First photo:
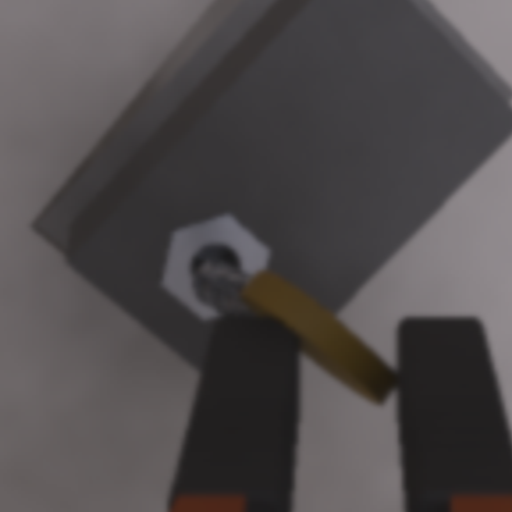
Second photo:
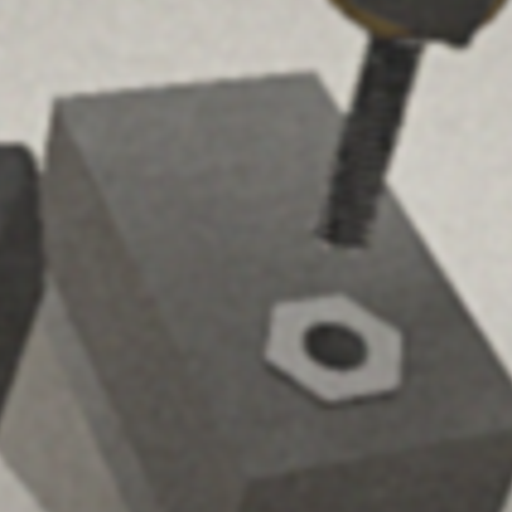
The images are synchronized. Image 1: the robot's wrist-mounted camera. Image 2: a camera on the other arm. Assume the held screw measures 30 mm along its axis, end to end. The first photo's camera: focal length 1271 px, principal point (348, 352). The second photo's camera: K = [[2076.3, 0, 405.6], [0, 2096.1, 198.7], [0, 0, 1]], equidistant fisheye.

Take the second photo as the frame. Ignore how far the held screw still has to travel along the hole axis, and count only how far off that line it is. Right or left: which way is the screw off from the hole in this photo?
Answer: It's off to the left.
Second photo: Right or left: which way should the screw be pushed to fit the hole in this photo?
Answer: It should be pushed to the right.
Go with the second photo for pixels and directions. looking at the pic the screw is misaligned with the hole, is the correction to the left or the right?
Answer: to the right
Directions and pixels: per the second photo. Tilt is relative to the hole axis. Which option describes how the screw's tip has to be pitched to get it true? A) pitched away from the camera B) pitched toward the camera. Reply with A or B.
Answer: A
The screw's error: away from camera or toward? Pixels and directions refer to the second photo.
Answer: Toward the camera.
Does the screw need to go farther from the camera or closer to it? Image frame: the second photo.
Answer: Farther from the camera, by 0.8 mm.
